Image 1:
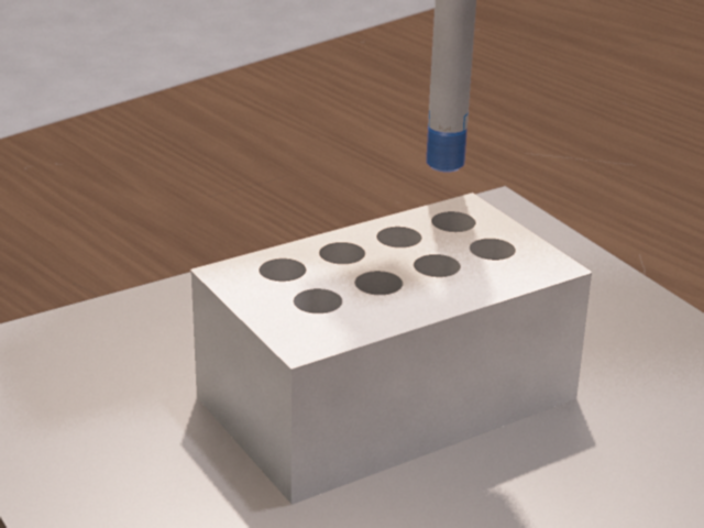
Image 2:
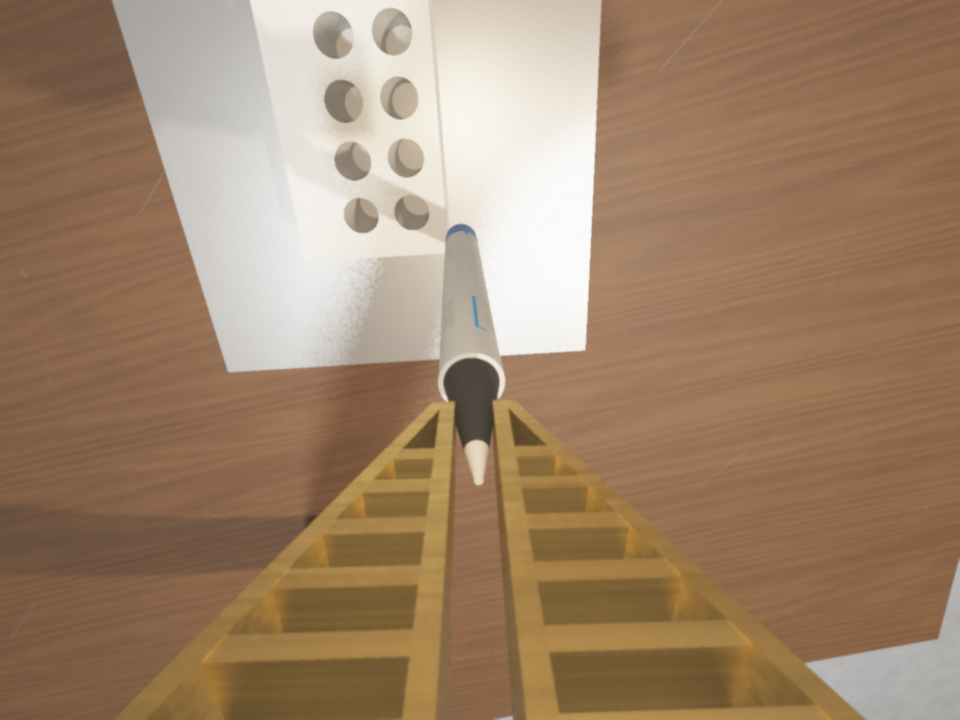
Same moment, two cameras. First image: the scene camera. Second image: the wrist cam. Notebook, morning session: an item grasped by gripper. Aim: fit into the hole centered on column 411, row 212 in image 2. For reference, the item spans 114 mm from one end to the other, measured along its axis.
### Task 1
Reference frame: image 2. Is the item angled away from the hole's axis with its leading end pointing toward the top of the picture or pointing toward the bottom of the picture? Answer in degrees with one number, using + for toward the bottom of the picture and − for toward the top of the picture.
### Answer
-1

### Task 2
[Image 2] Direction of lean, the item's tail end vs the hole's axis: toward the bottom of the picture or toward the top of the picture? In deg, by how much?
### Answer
1° down

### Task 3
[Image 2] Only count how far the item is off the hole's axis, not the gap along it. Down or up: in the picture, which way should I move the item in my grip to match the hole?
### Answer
up

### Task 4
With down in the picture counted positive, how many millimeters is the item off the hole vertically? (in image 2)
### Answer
6.9 mm

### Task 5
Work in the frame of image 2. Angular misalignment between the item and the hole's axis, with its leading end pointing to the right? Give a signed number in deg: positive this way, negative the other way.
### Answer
-1
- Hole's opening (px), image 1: (453, 221)
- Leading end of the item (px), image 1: (445, 165)
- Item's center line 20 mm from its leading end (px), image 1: (449, 93)
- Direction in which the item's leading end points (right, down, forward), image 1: [-0.03, 0.88, 0.47]
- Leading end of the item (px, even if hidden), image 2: (461, 239)
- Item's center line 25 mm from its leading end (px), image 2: (462, 260)
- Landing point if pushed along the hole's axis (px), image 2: (461, 234)
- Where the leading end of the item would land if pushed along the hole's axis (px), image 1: (443, 191)

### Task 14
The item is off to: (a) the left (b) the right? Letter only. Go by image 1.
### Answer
a

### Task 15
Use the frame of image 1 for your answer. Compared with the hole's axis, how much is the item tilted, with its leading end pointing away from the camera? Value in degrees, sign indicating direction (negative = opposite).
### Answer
-1
